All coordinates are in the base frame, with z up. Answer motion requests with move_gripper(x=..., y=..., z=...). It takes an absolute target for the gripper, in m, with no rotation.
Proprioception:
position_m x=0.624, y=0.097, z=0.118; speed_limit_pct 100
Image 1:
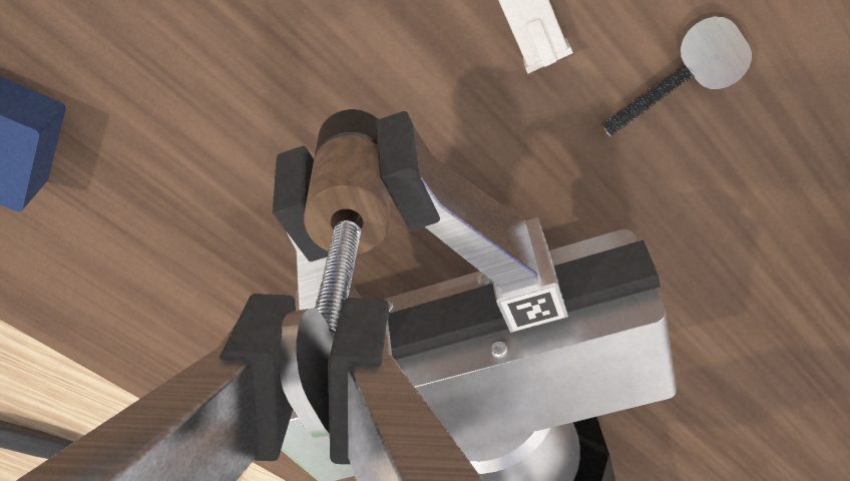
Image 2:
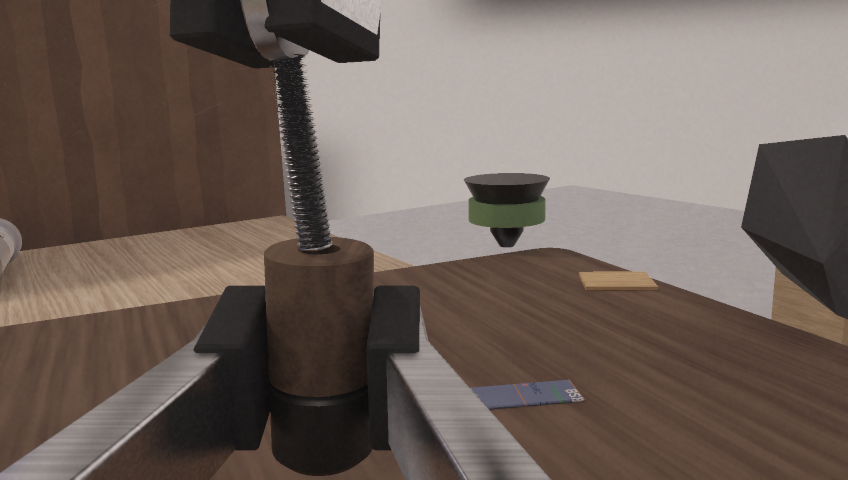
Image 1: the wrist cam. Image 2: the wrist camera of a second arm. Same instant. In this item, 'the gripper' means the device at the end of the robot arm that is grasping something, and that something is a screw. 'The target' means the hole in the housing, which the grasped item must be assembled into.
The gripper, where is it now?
x=0.624, y=0.097, z=0.118
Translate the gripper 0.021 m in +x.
move_gripper(x=0.645, y=0.097, z=0.118)
